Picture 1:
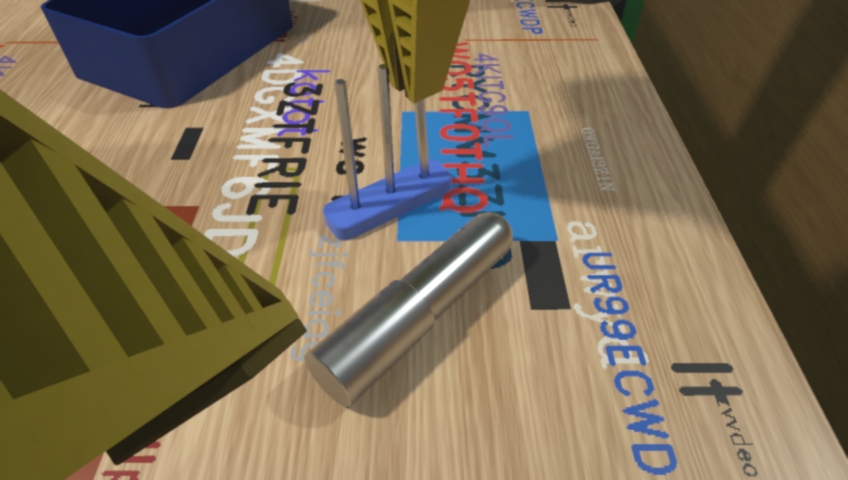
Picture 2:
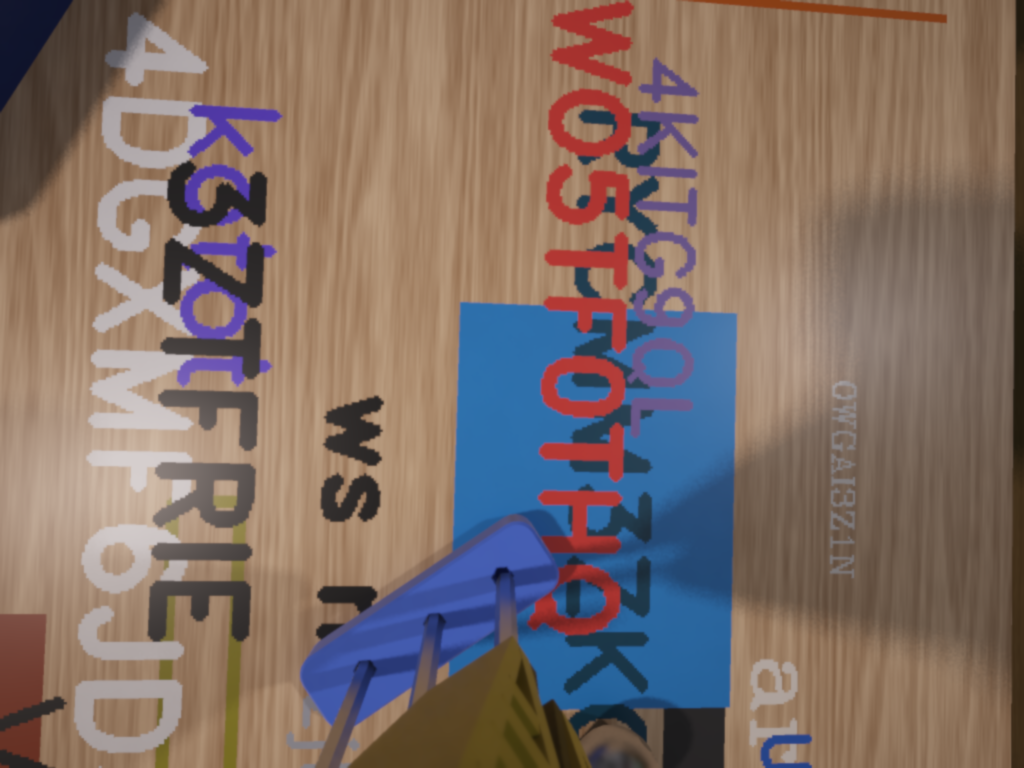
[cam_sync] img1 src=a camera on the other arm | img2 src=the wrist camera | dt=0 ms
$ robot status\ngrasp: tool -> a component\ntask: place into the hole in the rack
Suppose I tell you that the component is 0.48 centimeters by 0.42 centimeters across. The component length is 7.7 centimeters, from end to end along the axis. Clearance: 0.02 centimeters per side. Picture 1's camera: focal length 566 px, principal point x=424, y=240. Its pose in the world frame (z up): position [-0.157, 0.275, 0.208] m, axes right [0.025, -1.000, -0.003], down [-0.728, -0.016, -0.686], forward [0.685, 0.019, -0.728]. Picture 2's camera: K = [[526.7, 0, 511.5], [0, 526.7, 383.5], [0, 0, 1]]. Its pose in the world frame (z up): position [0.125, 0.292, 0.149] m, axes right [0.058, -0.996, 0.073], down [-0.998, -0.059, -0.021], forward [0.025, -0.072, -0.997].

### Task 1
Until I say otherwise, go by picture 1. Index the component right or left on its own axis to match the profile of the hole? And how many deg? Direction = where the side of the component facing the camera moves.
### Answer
0°
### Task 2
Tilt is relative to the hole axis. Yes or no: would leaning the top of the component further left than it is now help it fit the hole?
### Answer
no
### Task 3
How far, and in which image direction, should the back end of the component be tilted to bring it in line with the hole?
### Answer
3° to the right
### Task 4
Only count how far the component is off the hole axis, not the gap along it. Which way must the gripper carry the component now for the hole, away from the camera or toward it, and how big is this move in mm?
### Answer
Away from the camera, 1 mm.
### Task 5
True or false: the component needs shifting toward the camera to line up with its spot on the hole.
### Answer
False
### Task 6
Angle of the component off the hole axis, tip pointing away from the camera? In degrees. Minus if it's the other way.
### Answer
1
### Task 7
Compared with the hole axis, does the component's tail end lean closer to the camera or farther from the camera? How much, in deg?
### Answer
1° closer
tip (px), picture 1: x=425, y=175
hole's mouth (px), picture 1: x=423, y=175
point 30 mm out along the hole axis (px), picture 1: x=423, y=129
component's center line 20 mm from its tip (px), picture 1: x=422, y=146
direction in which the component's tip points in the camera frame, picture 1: [0.06, 0.67, 0.74]
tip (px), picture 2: x=505, y=580
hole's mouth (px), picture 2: x=502, y=576
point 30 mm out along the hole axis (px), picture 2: x=510, y=626
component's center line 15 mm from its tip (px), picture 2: x=505, y=604
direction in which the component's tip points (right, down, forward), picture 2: [-0.02, 0.00, 1.00]
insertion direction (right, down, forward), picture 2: [-0.07, 0.02, 1.00]
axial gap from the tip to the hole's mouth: 0 mm
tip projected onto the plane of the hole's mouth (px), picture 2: x=505, y=580
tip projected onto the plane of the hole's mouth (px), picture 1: x=425, y=176
